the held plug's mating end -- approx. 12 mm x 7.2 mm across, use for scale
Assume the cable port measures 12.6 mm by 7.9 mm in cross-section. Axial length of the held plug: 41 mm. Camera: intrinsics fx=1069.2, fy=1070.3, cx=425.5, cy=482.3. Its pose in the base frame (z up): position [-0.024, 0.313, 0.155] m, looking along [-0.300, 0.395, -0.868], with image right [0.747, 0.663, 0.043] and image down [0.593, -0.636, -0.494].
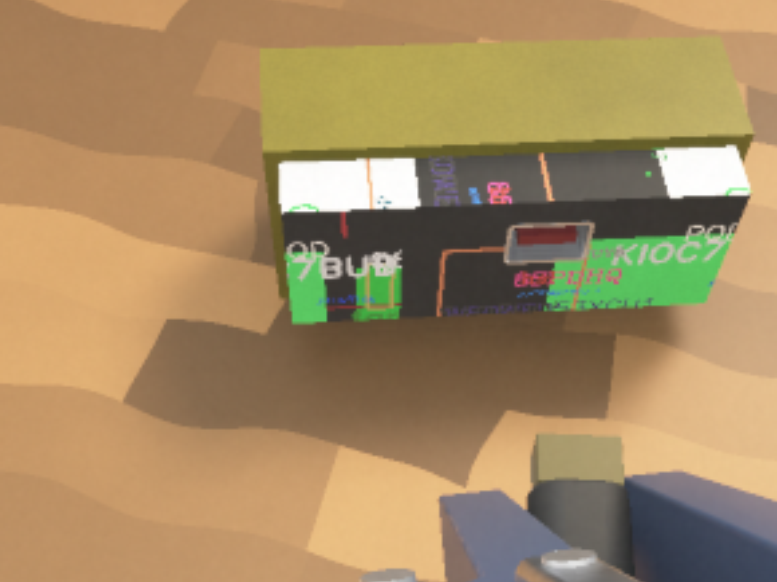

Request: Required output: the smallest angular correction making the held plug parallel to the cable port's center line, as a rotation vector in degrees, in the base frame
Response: [-3, -3, 7]

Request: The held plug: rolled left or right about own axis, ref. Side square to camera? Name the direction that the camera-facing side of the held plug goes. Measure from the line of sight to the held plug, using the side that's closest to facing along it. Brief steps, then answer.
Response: Across its tip, its midline runs from (533,444) to (616,447)
Square to the camera, that would run from (533,447) to (617,443)
So it's rolled about 10° right
So: Right

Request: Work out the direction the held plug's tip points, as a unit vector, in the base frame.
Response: [-0.65, 0.76, 0.07]

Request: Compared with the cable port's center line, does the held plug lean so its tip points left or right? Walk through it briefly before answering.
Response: Tip at (575,445)
10 mm back along its center line: (578,509)
If it were straight, that would be at (587,507)
The difference has a component of 9.3 px left
At about 7.28 px/mm, that's 9.3 / 7.28 = 1.3 mm
Its tail end leans asin(1.3 / 10) = 7° that way, so its tip points right
So: Right

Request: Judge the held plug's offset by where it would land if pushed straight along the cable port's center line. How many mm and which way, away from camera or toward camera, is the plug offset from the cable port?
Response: 2.3 mm toward the camera.

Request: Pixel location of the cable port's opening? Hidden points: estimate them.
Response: (548,243)

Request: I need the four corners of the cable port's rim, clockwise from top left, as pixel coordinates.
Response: (512,227), (590,224), (582,257), (507,261)

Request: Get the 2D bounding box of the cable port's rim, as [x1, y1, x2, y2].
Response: [507, 224, 590, 261]

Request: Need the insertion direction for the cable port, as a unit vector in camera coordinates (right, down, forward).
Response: [-0.10, -0.87, 0.49]

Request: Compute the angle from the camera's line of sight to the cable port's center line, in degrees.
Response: 49 degrees

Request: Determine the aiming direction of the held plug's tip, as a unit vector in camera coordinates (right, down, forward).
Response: [0.02, -0.90, 0.43]

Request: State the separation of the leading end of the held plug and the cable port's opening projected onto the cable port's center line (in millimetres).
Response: 39.7 mm

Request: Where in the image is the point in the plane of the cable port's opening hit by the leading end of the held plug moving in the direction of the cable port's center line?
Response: (535,236)

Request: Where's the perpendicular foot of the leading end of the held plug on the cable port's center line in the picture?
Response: (589,451)

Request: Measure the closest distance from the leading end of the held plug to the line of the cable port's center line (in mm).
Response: 3.0 mm
